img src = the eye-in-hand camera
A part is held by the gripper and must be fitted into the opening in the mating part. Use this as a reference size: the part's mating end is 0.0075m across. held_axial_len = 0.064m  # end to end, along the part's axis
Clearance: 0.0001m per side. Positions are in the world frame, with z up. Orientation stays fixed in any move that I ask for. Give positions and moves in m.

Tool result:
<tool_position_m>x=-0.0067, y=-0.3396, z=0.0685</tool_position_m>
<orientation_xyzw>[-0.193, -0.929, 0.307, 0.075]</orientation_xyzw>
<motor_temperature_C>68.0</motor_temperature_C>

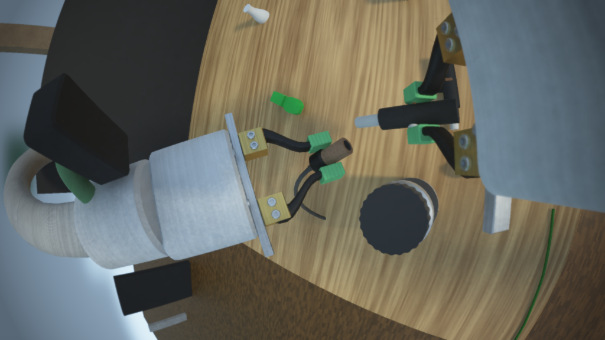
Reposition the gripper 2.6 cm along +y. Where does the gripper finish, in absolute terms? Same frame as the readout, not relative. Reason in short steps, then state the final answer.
Now at x=-0.0067, y=-0.3396, z=0.0685
Move by x=0.0000, y=0.0260, z=0.0000
x: -0.0067 + 0.0000 = -0.0067
y: -0.3396 + 0.0260 = -0.3136
z: 0.0685 + 0.0000 = 0.0685
Answer: x=-0.0067, y=-0.3136, z=0.0685
